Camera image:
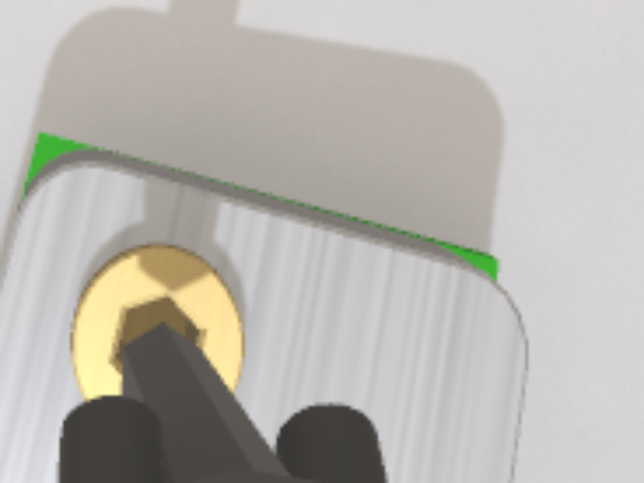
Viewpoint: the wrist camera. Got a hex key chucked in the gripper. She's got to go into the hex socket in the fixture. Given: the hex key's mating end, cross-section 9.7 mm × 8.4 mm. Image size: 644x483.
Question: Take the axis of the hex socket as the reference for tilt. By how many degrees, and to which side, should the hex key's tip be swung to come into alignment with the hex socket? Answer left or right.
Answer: 2.0 degrees, right

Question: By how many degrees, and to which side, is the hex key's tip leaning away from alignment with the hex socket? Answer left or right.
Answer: 2.0 degrees, left

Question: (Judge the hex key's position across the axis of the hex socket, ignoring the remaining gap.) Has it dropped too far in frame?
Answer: Yes

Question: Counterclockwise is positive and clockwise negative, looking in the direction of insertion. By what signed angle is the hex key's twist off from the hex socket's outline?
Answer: +11.9°

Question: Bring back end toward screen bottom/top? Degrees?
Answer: Toward screen bottom, 4.0°

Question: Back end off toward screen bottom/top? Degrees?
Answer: Toward screen top, 4.0°

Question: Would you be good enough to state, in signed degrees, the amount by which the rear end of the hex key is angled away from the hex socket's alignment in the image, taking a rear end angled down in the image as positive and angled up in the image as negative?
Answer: -4.0°
